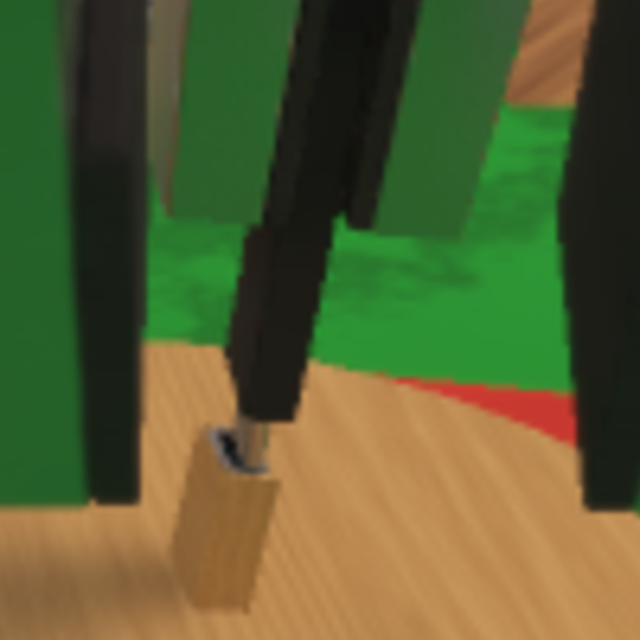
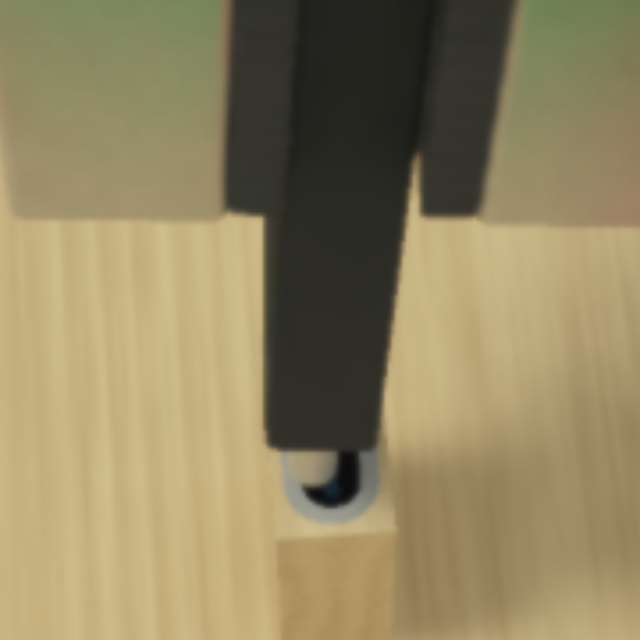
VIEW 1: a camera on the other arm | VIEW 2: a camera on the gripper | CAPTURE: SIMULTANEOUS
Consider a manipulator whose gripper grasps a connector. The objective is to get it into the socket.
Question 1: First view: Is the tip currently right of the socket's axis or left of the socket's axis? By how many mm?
0.9 mm right

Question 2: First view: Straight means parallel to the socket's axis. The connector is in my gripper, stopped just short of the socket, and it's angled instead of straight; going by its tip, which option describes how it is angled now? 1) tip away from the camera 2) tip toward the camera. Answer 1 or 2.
1

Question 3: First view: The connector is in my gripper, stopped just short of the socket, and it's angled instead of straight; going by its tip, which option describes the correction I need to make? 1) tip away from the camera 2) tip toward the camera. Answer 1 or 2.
2

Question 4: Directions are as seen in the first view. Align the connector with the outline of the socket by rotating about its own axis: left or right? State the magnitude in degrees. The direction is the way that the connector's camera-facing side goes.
3° right

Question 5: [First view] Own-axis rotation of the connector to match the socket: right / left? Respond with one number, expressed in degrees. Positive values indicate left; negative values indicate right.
-3

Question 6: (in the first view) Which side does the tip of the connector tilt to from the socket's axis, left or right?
right

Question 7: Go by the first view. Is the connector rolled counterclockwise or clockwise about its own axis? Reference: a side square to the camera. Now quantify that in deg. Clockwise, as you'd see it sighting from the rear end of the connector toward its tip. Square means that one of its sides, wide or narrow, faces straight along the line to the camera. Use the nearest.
Unclear from this view: somewhere between 2° counterclockwise and 39° counterclockwise. I'd look again from closer, or from another side.
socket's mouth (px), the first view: (238, 451)
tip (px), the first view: (247, 448)
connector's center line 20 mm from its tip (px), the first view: (280, 274)
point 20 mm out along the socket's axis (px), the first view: (279, 269)
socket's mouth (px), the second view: (327, 431)
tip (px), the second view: (311, 420)
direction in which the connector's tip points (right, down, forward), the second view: [0.00, 0.54, 0.84]
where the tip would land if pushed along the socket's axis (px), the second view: (311, 425)
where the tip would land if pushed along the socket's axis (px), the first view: (246, 453)

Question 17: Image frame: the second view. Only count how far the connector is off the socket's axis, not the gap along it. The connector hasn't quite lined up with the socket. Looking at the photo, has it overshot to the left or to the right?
It has overshot to the left.

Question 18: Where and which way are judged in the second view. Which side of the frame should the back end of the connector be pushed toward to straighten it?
Left

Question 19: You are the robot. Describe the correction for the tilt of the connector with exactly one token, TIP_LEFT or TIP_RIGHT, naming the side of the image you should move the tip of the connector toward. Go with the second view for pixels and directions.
TIP_RIGHT
